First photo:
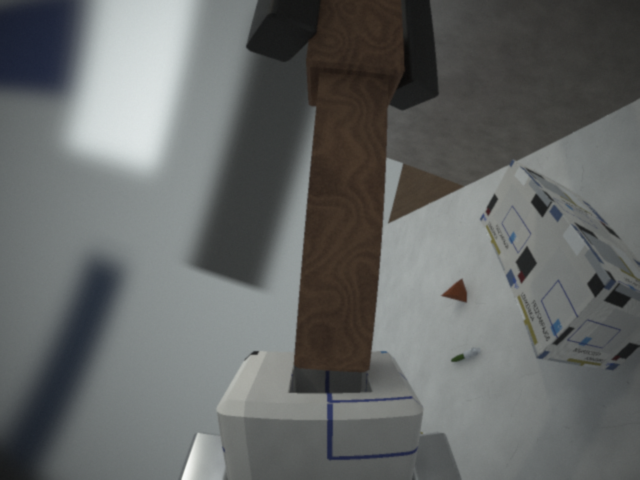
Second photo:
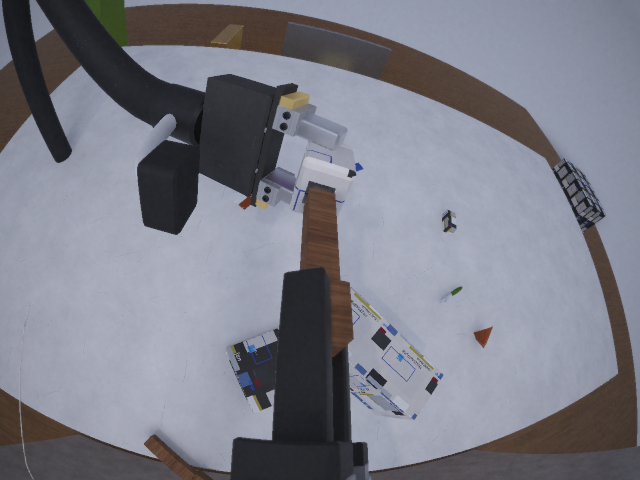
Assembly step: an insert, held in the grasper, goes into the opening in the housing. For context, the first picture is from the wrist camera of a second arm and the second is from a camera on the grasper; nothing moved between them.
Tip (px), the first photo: [329, 360]
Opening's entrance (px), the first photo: [329, 375]
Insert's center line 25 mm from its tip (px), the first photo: [339, 253]
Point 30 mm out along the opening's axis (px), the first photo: [330, 246]
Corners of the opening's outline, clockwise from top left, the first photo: [295, 360], [362, 360], [372, 391], [288, 392]
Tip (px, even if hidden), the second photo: [319, 199]
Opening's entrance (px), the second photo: [318, 196]
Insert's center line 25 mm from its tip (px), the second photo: [319, 227]
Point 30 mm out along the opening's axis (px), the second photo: [315, 225]
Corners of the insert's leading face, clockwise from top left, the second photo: [311, 188], [333, 193], [326, 209], [305, 204]
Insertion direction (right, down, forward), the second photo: [0.06, -0.66, 0.75]
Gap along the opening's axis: 3.5 mm
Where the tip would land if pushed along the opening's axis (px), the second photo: [319, 196]
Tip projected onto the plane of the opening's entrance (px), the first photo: [329, 374]
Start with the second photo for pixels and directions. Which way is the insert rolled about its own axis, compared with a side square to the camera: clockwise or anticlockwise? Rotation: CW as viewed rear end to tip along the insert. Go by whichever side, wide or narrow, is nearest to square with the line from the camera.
Clockwise
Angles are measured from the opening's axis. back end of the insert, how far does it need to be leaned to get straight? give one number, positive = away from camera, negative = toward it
-6°
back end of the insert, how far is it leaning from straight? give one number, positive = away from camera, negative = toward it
+6°
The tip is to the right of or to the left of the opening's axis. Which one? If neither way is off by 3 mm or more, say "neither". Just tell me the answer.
neither
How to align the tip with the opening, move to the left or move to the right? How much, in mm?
Left, 0.6 mm
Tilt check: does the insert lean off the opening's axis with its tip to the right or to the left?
Left
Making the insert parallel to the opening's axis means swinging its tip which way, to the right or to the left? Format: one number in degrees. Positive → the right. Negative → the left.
+4
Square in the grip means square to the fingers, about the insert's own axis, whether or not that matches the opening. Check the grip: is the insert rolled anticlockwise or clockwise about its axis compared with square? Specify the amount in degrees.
Clockwise, 31 degrees
